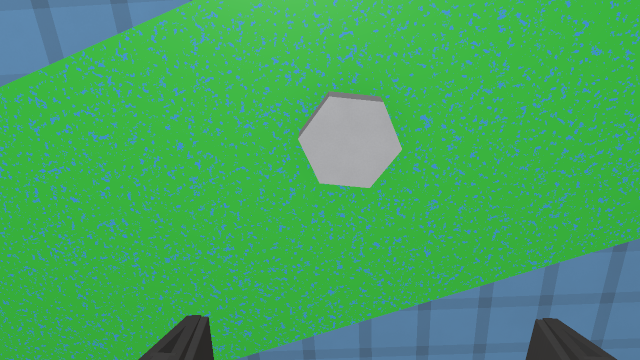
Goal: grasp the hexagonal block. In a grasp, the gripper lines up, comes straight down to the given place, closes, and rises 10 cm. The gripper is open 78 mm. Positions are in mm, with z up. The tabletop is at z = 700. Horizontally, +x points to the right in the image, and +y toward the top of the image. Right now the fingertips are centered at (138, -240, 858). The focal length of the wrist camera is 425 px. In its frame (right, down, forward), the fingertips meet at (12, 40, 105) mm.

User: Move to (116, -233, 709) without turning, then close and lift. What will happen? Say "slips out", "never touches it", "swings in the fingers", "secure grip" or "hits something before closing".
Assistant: hits something before closing

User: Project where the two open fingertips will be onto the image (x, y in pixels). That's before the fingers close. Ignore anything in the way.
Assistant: (236, 135) and (374, 136)
